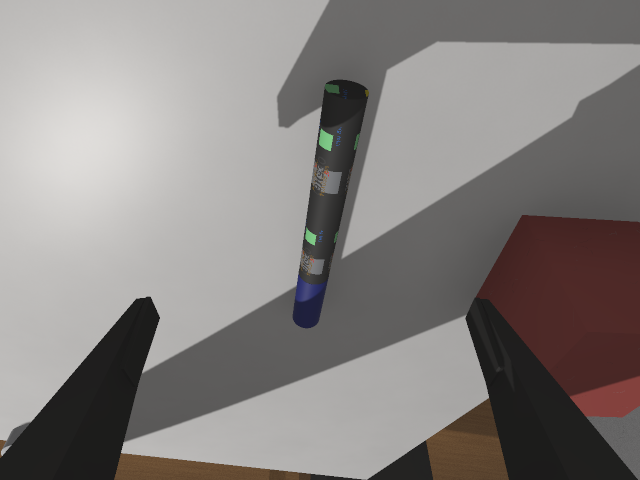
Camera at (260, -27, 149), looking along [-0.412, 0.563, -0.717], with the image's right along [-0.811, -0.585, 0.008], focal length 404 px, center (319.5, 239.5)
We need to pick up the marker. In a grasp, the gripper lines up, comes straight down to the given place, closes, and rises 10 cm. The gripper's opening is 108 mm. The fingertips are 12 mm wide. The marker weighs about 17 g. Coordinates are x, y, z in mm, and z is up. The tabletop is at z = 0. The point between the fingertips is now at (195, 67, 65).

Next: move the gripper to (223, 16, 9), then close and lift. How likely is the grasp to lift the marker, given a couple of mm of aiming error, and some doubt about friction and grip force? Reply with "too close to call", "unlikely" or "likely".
too close to call
